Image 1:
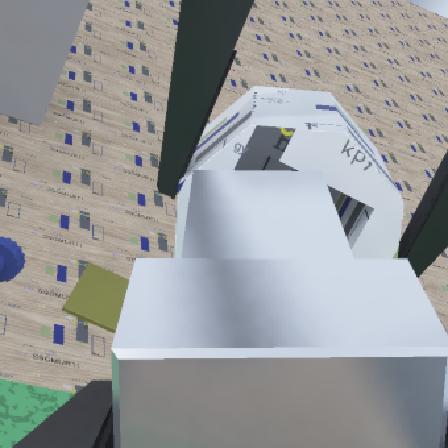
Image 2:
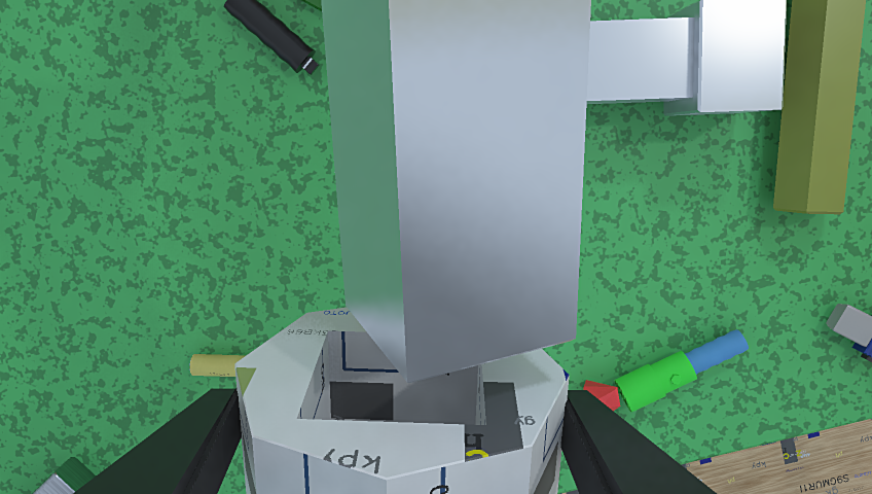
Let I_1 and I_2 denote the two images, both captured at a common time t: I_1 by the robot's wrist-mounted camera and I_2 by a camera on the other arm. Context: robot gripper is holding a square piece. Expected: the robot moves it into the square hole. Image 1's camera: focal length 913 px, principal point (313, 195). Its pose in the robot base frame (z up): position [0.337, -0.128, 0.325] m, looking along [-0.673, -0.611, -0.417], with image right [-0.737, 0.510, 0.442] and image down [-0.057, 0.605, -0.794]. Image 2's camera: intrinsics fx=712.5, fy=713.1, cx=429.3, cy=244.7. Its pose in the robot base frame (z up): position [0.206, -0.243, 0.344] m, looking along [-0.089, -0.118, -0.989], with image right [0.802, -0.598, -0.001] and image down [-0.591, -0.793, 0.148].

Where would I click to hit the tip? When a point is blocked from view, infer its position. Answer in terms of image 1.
(256, 230)

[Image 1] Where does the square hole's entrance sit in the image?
(292, 234)

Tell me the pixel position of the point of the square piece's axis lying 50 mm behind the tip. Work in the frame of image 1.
(263, 309)

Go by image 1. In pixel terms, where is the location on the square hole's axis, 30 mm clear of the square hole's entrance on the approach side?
(295, 272)

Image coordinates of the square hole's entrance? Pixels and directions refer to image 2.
(398, 372)

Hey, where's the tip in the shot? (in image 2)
(454, 324)

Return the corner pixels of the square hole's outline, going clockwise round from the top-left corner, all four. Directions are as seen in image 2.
(327, 330), (479, 335), (486, 425), (296, 418)

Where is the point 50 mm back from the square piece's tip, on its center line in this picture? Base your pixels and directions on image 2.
(448, 51)

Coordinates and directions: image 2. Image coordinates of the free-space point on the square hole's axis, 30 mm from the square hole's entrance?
(398, 226)

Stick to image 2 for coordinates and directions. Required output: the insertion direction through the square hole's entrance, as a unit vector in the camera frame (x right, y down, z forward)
[-0.02, 0.94, 0.35]

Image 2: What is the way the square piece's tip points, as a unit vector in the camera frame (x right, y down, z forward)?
[0.03, 0.94, 0.35]

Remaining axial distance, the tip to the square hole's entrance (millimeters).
10.5 mm

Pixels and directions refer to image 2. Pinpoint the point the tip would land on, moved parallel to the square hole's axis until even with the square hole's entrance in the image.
(452, 373)

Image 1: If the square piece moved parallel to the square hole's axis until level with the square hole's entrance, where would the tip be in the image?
(257, 218)

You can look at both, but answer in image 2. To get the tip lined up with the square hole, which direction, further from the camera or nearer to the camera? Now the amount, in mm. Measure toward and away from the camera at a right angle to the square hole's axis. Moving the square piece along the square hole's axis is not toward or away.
nearer, 0.2 mm

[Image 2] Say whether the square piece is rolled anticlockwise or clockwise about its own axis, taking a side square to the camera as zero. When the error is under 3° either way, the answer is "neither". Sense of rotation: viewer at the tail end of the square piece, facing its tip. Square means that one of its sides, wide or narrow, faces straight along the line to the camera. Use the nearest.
anticlockwise

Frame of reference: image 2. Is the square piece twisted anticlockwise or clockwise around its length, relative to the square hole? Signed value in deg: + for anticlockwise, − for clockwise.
26

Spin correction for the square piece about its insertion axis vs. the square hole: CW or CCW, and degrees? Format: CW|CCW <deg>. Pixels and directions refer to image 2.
CW 26

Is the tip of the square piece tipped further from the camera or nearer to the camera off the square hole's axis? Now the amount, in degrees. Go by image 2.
0°

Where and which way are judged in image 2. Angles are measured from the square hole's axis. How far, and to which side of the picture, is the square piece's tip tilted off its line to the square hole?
3° to the right

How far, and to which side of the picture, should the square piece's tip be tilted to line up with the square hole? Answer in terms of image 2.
3° to the left

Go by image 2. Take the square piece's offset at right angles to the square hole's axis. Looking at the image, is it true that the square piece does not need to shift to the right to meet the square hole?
Yes

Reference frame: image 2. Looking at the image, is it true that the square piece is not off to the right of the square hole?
No
